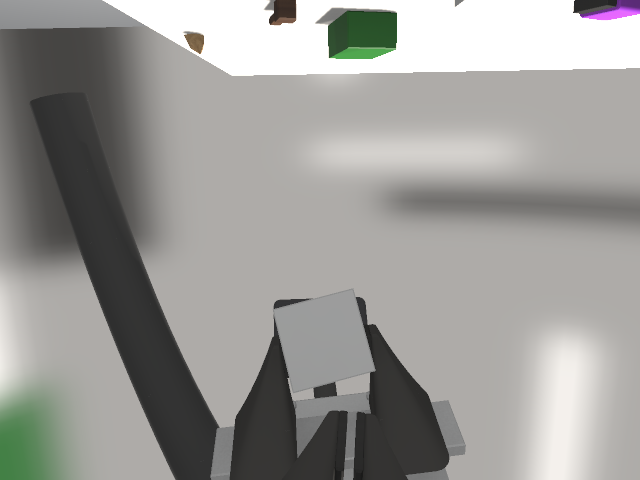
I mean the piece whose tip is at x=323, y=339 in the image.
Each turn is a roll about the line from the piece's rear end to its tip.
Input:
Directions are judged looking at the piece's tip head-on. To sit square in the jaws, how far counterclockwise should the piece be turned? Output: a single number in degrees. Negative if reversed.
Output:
-8.0
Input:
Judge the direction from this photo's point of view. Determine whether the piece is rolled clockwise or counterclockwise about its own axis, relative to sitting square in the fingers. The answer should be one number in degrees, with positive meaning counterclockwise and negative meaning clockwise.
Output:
8.0
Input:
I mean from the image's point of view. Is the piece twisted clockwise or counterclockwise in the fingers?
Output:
Counterclockwise
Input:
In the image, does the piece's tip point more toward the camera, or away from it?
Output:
Toward
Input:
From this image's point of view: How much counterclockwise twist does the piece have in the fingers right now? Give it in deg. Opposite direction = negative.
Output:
8.0
